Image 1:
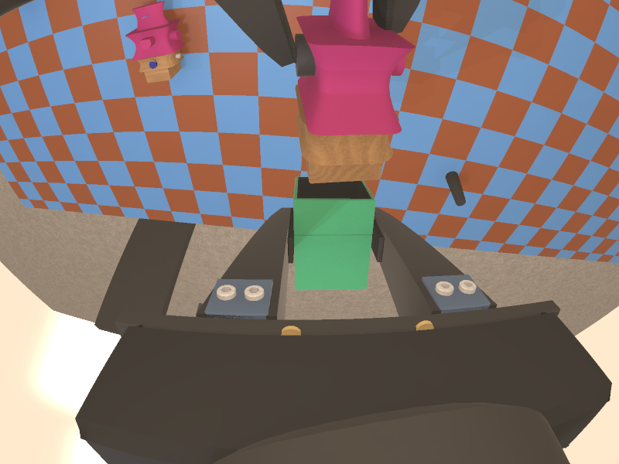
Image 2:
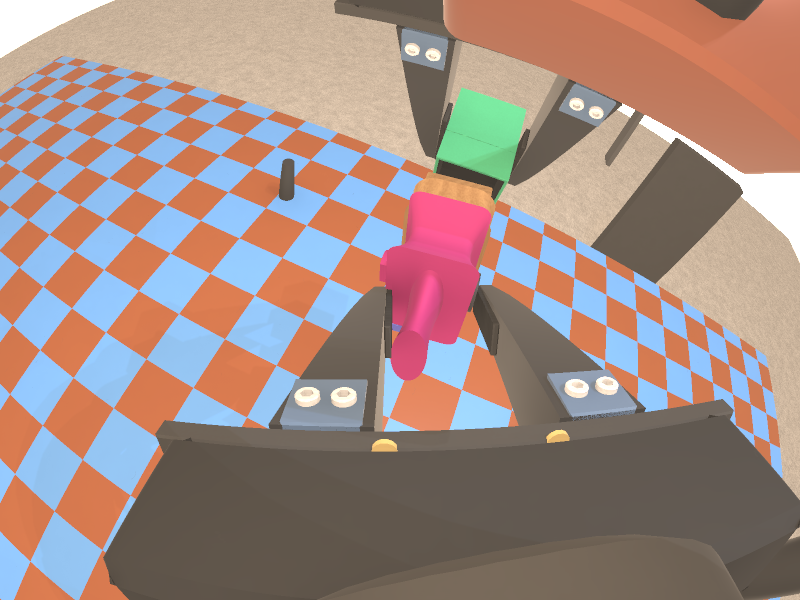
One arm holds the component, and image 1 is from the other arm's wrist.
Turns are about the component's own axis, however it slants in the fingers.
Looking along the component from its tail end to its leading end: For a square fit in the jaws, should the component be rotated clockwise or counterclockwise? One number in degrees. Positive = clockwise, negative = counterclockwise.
-4.3
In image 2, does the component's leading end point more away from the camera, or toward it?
away
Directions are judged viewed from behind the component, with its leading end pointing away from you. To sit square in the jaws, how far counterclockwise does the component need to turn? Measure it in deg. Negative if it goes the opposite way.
+4.3
